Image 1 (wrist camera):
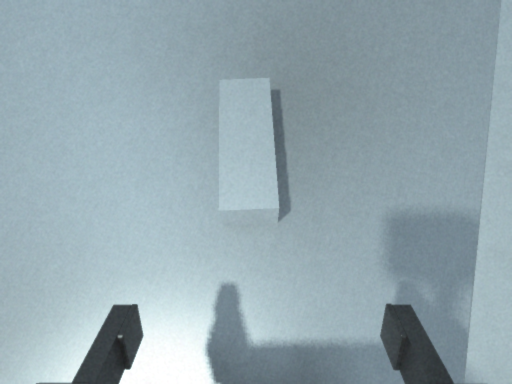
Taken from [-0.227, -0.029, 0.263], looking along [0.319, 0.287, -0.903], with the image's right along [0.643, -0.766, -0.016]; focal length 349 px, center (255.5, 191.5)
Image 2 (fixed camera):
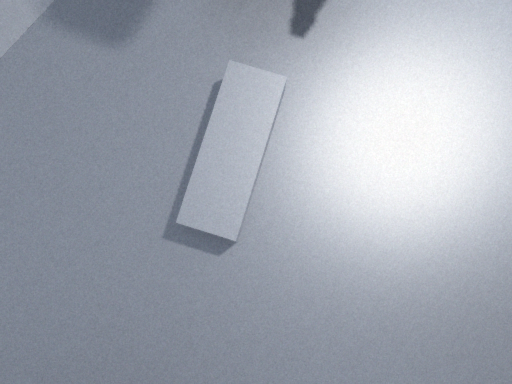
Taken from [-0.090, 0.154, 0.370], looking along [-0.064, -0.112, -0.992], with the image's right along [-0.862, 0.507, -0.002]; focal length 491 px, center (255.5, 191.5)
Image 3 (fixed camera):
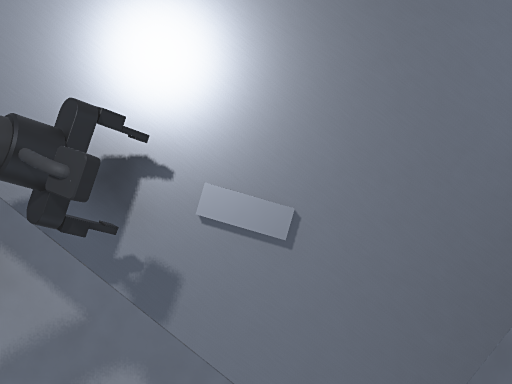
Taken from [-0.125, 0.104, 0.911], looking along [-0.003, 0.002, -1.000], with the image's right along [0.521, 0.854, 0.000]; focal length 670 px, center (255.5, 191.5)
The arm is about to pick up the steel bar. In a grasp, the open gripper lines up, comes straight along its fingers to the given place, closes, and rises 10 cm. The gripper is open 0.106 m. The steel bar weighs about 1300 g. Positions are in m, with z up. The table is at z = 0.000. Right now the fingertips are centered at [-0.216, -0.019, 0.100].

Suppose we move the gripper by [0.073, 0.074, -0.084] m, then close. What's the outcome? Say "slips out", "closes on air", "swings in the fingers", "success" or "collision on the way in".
swings in the fingers
